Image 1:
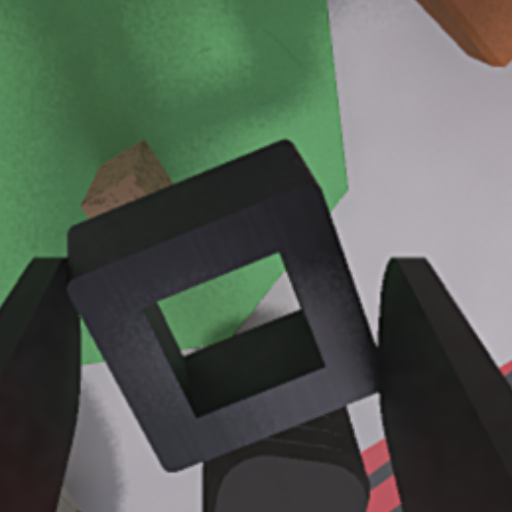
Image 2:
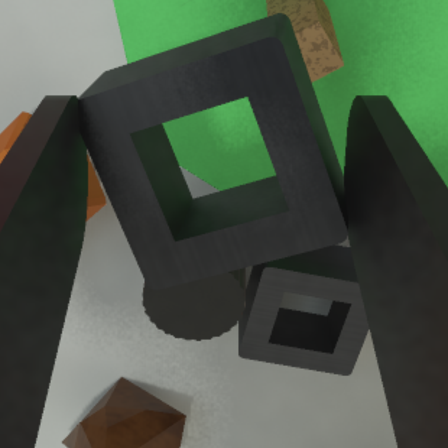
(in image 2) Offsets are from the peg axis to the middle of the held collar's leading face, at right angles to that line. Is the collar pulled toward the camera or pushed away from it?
pulled

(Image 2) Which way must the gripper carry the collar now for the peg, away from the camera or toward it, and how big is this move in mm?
Away from the camera, 2 mm.

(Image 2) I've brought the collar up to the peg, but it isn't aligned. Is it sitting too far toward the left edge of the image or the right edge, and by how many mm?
The left edge, 15 mm

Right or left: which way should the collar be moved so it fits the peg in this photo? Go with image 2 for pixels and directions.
right

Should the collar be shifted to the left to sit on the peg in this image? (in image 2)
No

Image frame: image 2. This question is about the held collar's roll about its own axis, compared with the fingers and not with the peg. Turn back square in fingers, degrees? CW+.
+20.5°

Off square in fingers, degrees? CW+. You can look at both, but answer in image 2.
-20.5°

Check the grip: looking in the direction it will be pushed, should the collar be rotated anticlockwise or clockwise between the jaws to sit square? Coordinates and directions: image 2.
It should be rotated clockwise between the jaws.

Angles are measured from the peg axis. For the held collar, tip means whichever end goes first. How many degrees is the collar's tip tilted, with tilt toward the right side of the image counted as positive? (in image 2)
6.4°

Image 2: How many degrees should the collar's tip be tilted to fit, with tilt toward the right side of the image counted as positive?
-6.4°

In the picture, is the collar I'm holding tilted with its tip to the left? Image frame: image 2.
No

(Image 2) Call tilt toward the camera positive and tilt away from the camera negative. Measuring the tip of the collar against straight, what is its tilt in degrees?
-9.0°

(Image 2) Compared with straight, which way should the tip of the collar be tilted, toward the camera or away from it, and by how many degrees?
Toward the camera, 9.0°

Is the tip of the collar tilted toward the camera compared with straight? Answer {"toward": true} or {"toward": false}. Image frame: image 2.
{"toward": false}

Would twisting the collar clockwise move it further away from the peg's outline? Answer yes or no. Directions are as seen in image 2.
Yes
